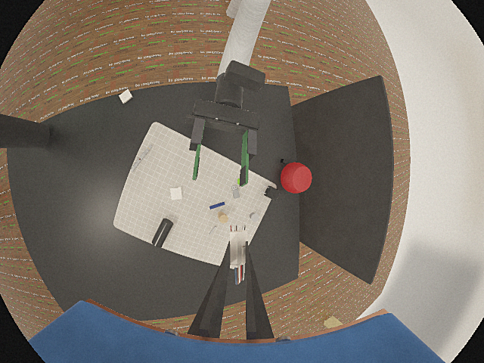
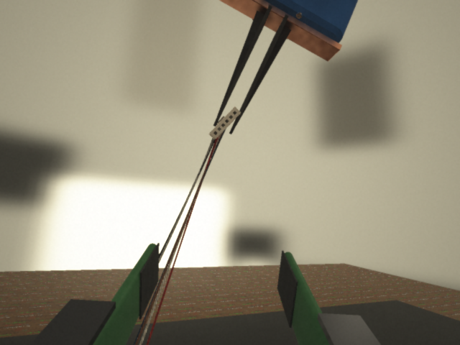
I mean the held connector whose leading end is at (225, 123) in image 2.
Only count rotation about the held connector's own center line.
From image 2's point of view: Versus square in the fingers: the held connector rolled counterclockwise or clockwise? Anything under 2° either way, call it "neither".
clockwise
